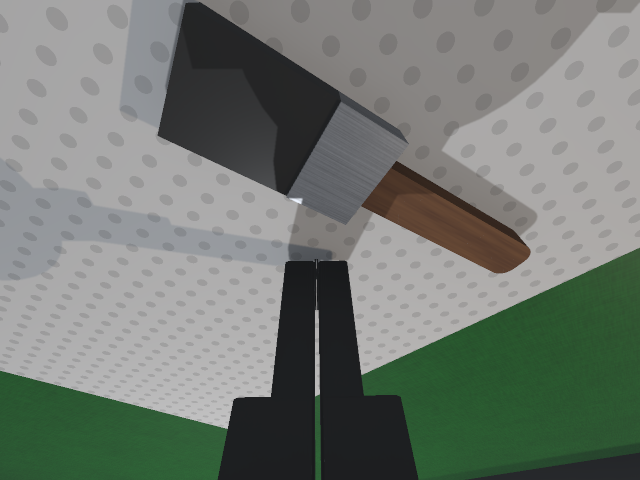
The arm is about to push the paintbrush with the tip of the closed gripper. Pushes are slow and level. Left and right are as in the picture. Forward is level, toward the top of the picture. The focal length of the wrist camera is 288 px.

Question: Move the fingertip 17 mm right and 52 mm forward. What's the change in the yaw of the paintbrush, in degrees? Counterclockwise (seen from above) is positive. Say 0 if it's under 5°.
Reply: 0
